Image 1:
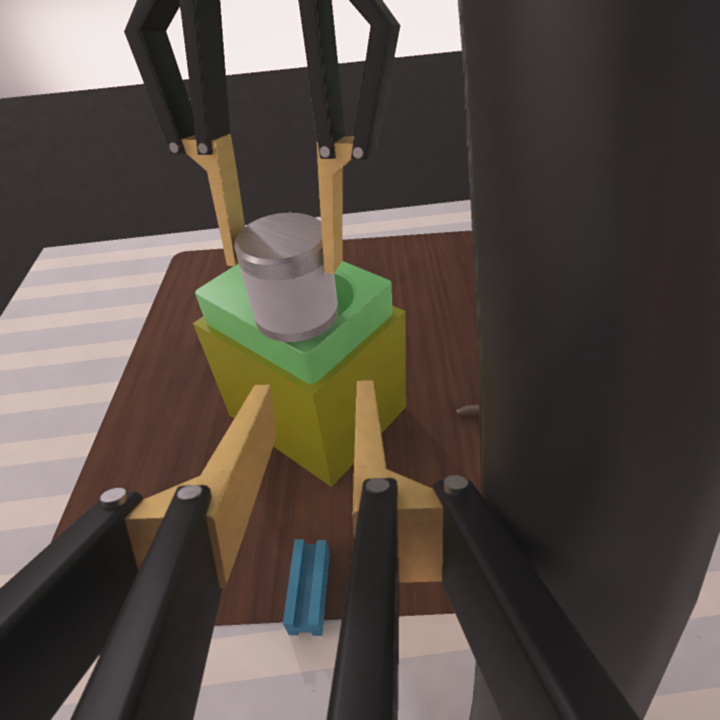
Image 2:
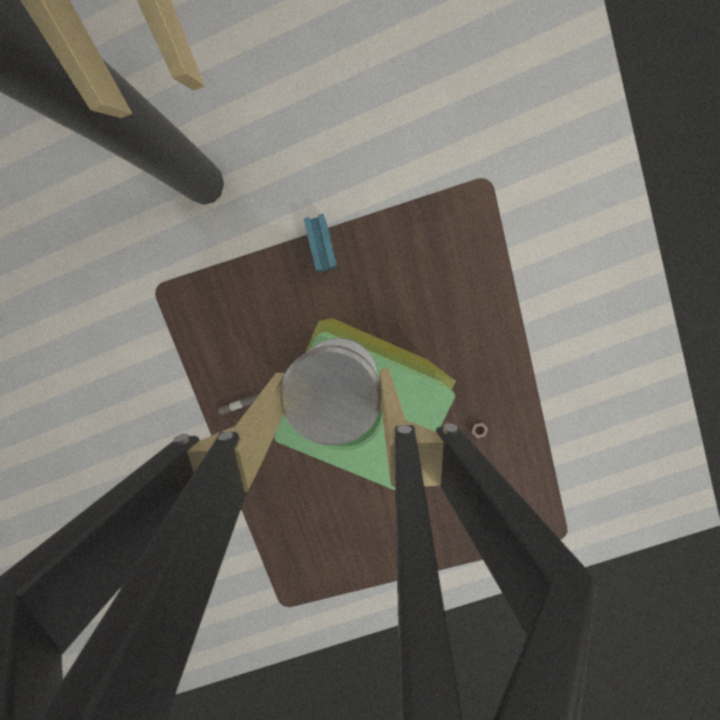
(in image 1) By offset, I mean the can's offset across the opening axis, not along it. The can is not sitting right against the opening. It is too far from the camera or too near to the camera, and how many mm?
Too near to the camera, by 23.7 mm.
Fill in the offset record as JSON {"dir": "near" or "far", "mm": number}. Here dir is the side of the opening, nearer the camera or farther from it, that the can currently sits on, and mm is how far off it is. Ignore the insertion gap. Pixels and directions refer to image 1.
{"dir": "near", "mm": 23.7}
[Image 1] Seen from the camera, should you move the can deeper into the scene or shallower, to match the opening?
Deeper
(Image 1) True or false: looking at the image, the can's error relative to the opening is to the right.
False
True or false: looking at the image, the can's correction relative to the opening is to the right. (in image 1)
True
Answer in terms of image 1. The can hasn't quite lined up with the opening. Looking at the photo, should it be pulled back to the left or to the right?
It should be pulled back to the right.
